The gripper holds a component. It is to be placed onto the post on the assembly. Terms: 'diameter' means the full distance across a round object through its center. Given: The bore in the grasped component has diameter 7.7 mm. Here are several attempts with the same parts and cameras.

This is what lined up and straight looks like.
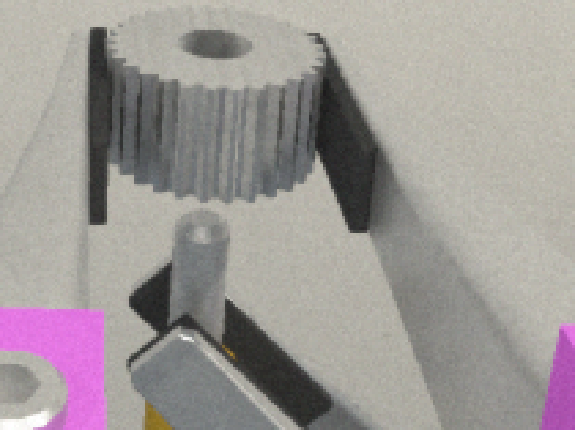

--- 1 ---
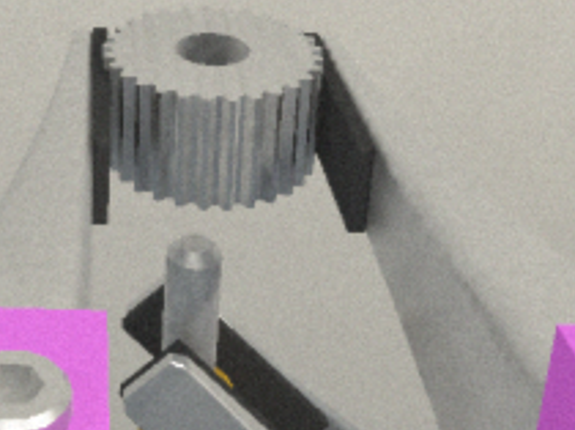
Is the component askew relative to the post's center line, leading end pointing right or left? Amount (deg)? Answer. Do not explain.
1° right

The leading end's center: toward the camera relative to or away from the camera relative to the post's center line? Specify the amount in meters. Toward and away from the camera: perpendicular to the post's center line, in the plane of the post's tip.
0.0021 m away

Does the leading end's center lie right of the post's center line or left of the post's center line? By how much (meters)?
0.0008 m right

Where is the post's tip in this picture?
(195, 242)

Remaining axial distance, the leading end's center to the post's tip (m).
0.0101 m

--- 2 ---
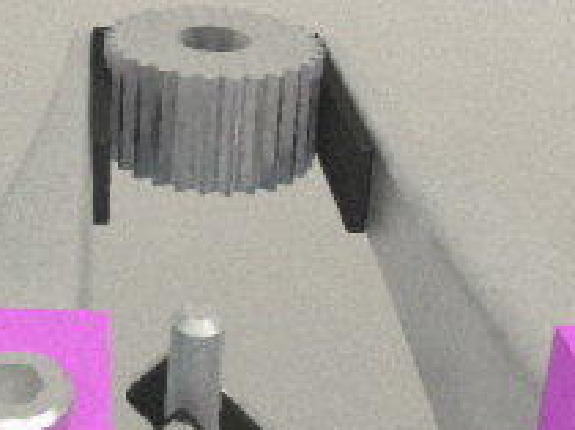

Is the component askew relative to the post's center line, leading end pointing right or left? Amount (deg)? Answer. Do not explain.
0°

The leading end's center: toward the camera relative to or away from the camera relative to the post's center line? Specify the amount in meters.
0.0004 m toward

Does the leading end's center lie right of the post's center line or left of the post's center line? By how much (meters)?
0.0001 m left

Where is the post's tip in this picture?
(198, 311)

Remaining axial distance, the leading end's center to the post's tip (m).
0.0197 m

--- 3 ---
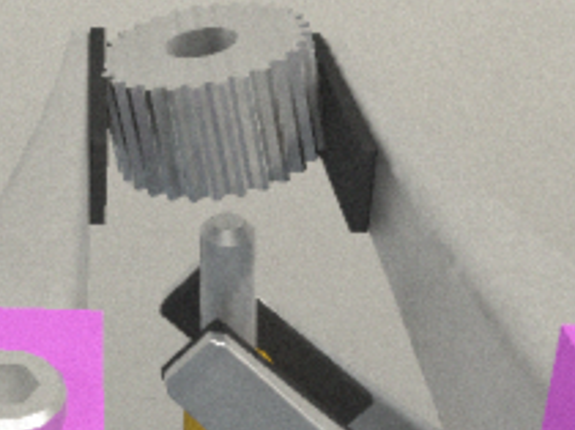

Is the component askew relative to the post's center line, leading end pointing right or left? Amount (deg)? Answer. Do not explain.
9° right

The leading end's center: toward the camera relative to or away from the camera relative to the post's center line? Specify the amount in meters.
0.0002 m away

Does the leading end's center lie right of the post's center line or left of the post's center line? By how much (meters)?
0.0006 m left

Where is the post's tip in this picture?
(227, 221)

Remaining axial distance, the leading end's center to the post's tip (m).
0.0089 m

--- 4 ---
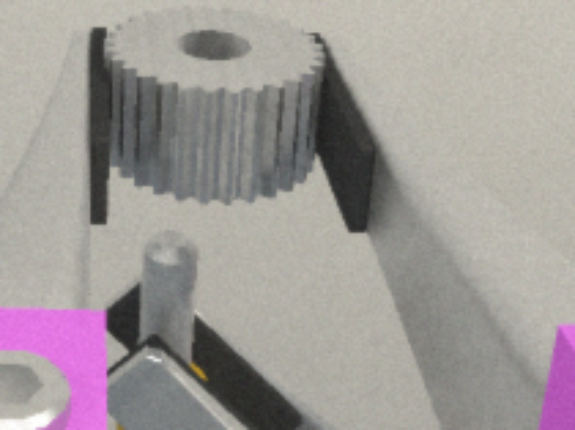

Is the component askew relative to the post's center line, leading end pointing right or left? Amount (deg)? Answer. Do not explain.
1° right

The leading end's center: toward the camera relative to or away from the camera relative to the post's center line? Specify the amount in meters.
0.0002 m toward

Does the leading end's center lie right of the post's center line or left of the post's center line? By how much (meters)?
0.0033 m right

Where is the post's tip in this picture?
(171, 239)

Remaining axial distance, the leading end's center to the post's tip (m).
0.0115 m

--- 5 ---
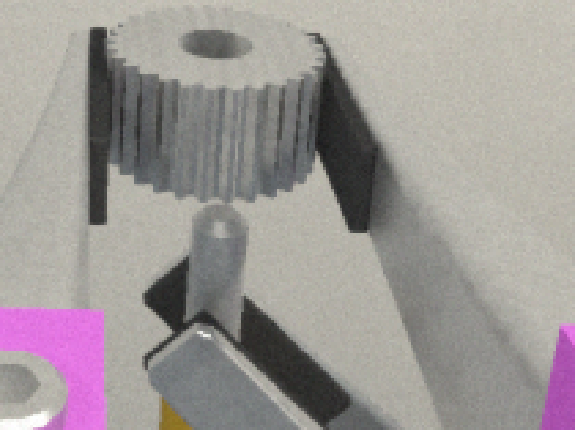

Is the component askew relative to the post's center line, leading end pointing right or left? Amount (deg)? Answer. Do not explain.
0°

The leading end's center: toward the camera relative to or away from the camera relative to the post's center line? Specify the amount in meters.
0.0017 m away

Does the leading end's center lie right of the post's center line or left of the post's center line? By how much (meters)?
0.0018 m left

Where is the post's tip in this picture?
(220, 212)

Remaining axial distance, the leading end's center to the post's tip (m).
0.0065 m

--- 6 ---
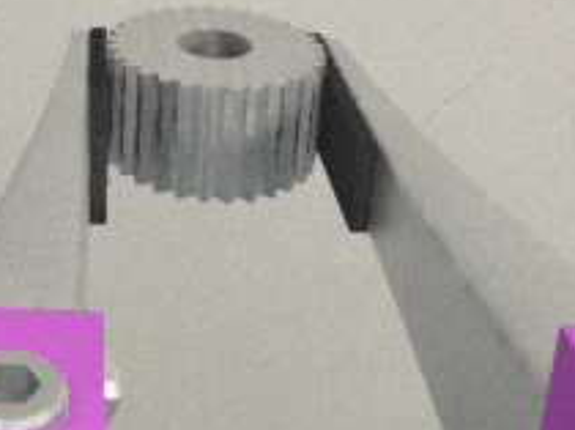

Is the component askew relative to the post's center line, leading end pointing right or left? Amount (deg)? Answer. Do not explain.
19° right

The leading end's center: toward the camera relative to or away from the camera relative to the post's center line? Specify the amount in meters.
0.0017 m away

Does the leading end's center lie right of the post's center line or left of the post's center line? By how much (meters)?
0.0007 m left

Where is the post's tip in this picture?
(106, 369)

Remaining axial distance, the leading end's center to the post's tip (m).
0.0289 m

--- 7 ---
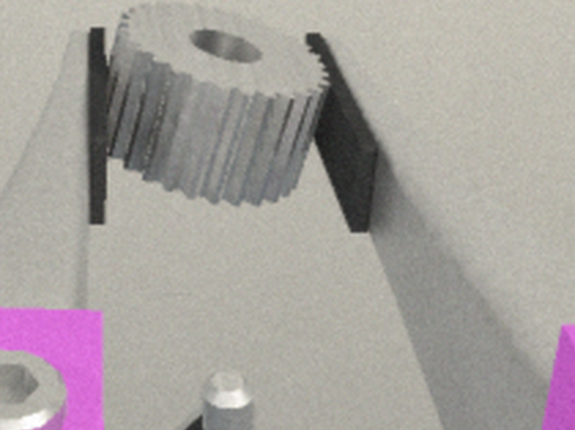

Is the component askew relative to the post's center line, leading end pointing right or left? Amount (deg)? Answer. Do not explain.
17° left

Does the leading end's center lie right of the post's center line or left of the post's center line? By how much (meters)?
0.0025 m left

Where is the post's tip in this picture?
(227, 381)

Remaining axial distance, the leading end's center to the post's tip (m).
0.0299 m
